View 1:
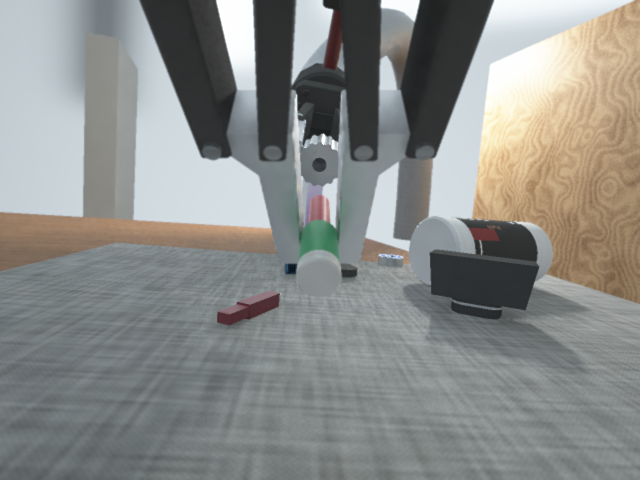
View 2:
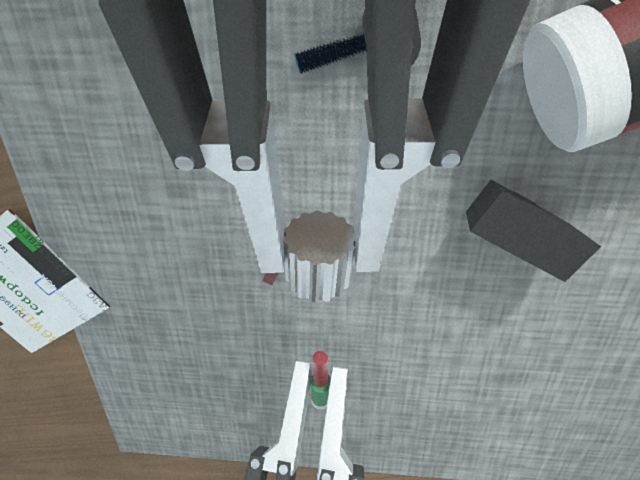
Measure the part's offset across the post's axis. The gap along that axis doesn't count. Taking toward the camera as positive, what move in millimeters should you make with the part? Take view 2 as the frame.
2.5 mm
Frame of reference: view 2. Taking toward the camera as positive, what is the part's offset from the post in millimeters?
-2.5 mm
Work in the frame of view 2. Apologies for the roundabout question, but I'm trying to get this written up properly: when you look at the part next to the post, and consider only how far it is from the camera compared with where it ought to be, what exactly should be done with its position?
Move it closer to the camera
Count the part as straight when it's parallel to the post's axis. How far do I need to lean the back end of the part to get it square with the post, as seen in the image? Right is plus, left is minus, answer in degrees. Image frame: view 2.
-2°
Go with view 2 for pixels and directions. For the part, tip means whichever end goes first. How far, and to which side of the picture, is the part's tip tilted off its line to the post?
2° to the left
